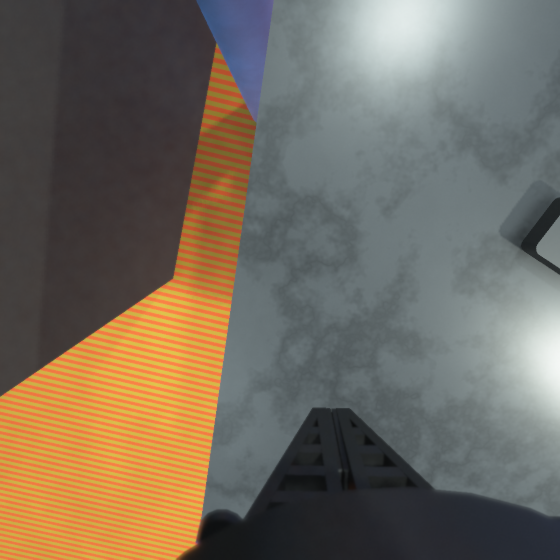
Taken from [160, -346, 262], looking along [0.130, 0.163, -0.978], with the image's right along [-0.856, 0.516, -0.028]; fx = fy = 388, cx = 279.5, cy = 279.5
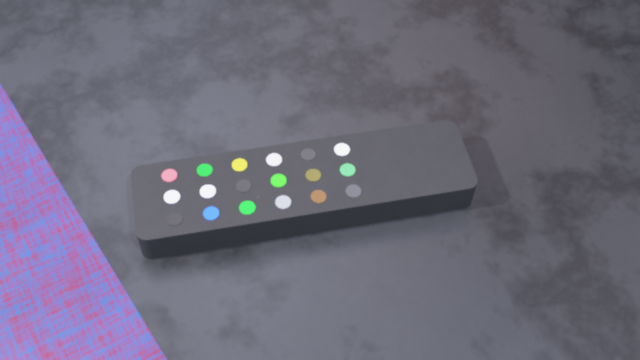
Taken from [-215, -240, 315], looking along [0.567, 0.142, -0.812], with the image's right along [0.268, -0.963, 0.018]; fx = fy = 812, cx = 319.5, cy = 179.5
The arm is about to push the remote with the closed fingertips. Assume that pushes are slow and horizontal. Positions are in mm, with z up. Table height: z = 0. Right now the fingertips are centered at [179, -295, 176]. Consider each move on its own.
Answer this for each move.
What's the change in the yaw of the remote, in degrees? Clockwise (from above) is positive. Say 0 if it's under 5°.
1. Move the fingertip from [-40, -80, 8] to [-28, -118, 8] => 0
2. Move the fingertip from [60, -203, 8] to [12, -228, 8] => 20
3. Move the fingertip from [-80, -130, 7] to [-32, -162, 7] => 10
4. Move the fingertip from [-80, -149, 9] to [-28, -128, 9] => 19
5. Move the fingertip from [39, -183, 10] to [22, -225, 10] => 14
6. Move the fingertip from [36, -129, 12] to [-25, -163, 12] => -23
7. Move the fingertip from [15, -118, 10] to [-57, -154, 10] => -35
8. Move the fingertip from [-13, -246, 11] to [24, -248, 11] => -13
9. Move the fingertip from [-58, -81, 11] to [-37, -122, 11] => 0
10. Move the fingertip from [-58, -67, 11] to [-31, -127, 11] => 0
